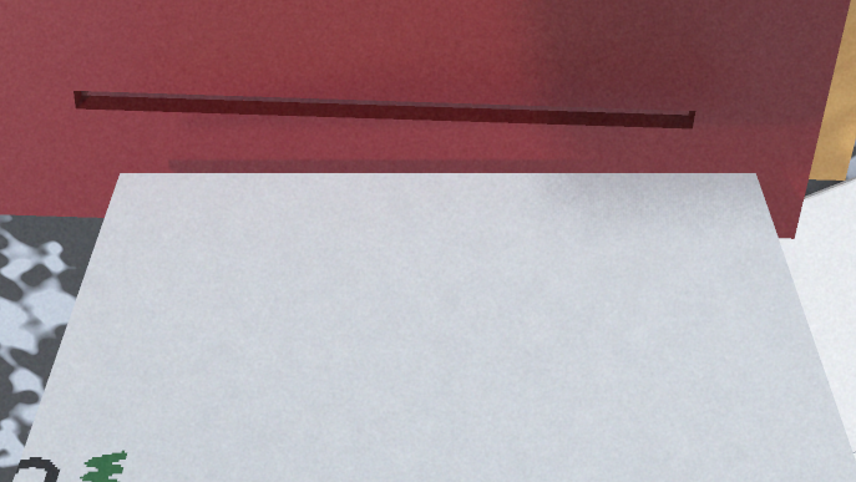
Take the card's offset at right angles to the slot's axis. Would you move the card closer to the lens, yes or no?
Yes
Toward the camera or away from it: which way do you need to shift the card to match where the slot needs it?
Toward
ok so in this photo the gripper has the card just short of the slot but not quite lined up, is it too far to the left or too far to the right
too far to the right
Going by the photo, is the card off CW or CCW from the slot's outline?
It's off 2° CCW.
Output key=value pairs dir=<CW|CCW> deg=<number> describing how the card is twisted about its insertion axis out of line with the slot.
dir=CCW deg=2
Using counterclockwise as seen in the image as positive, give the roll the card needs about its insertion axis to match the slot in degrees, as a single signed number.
-2
